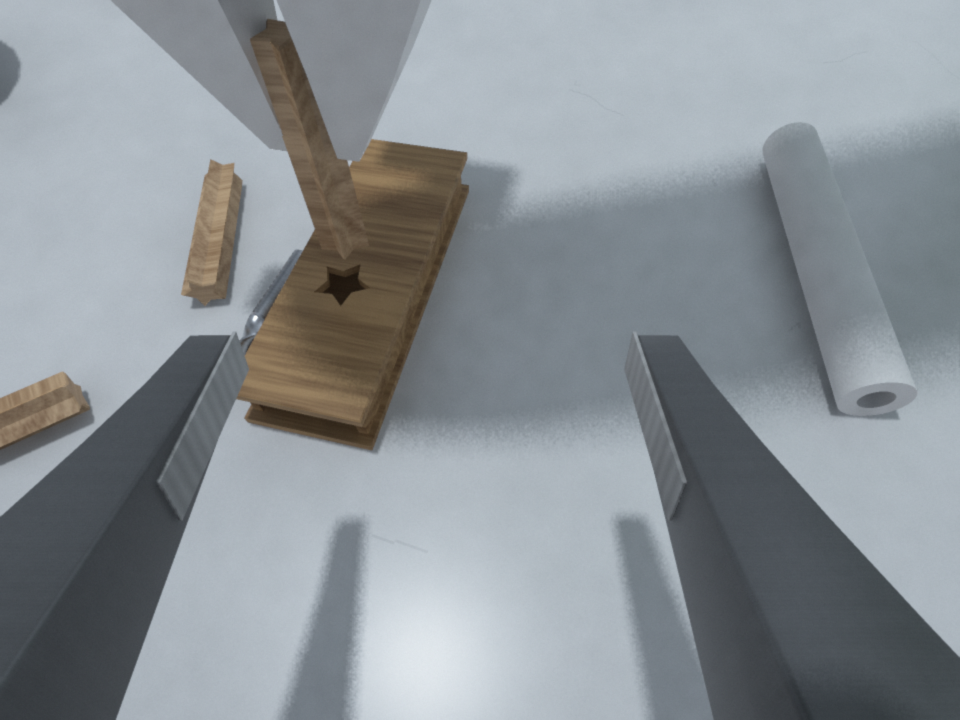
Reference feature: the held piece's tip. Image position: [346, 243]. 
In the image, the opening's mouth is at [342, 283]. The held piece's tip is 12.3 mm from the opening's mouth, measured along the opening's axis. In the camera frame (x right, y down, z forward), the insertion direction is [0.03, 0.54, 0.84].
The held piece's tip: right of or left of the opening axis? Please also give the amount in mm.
5 mm right
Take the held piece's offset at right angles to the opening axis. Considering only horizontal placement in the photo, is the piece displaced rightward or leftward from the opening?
It's displaced rightward.
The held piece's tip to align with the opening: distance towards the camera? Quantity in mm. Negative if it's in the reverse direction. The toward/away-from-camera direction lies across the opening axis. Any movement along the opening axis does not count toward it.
4
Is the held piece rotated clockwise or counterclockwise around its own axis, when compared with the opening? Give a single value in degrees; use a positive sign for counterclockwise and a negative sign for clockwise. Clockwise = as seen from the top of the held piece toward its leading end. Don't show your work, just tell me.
0.1
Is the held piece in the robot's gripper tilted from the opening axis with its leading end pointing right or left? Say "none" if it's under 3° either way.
none
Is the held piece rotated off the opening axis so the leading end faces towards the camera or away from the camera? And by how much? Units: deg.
0.2° towards
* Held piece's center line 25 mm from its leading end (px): [326, 177]
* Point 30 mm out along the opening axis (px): [318, 211]
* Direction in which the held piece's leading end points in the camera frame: [0.03, 0.54, 0.84]
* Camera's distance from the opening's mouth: 19.2 cm
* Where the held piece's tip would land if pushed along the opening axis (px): [354, 270]
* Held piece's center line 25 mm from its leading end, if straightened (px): [326, 177]
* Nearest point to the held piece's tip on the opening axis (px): [333, 256]
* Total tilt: 0.2°
